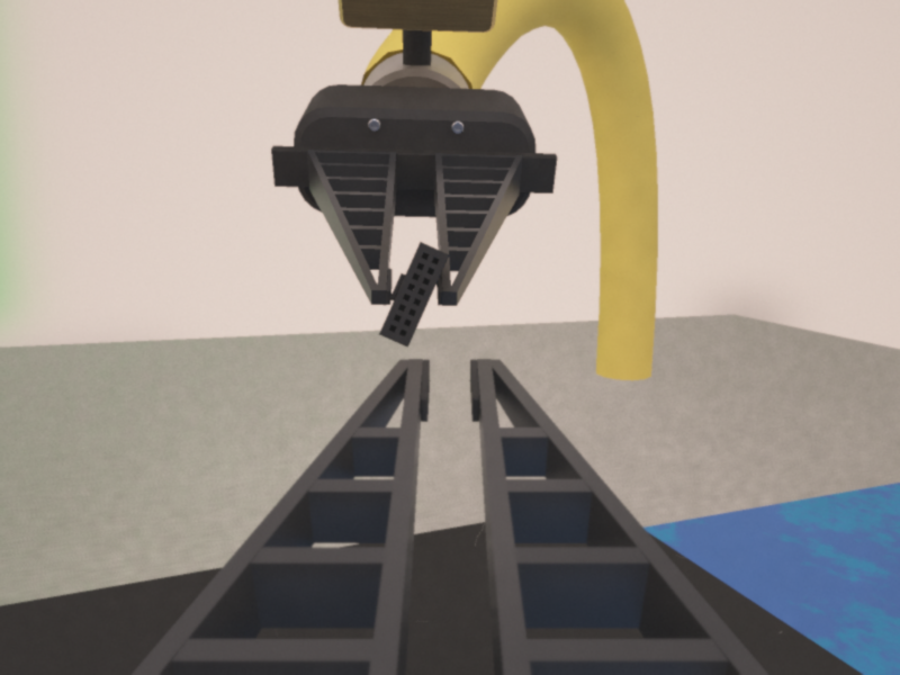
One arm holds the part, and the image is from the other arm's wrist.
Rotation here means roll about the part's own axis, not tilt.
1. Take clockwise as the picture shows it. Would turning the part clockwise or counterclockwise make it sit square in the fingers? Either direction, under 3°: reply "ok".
Counterclockwise

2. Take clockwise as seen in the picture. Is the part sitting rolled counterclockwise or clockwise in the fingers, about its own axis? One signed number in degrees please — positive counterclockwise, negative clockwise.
-23

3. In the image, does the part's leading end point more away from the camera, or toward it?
Toward

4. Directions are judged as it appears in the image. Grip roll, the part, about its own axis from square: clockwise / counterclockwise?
Clockwise
